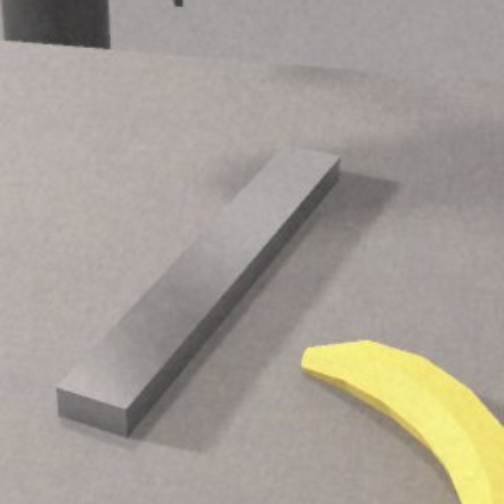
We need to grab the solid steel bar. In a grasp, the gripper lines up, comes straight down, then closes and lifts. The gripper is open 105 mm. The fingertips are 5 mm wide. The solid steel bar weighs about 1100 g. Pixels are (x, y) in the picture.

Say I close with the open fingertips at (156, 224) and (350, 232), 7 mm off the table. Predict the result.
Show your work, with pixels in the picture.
Way in: clear.
The fingers overlap it by 9 mm from their tips.
Width at the pads: 38 mm
Once gripped, the pads press on it about 20° from head-on.
Weight: about 1100 g
Center of mass: (218, 268), 47 mm horizontally from the middle of where it's gripped
That's more twist than the pads can resist.
Answer: It swings in the fingers, since they grip too far from its center of mass.
